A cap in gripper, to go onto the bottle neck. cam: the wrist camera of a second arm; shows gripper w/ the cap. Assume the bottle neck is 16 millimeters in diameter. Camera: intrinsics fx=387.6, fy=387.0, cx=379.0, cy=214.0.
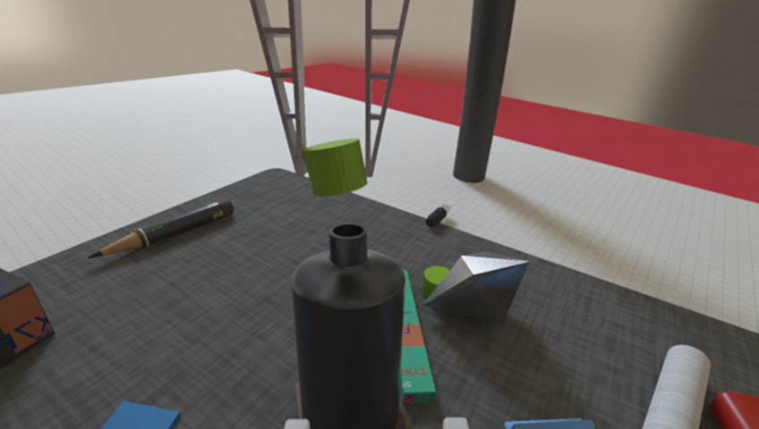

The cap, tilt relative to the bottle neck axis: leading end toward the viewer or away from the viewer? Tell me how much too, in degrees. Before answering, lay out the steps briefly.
Leading end at [340, 188]
10 mm back along its center line: [335, 163]
If it were straight, that would be at [339, 163]
The difference has a component of 0.6 px away from the viewer
At about 0.66 px/mm, that's 0.6 / 0.66 = 0.9 mm
Its tail end leans asin(0.9 / 10) = 5° that way, so its leading end points toward the viewer
So: 5 degrees toward
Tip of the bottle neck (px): [348, 230]
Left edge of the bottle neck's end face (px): [328, 230]
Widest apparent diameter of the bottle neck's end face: 38 px
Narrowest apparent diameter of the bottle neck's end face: 16 px
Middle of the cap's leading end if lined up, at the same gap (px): [347, 186]
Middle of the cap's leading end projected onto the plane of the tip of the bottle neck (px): [341, 232]
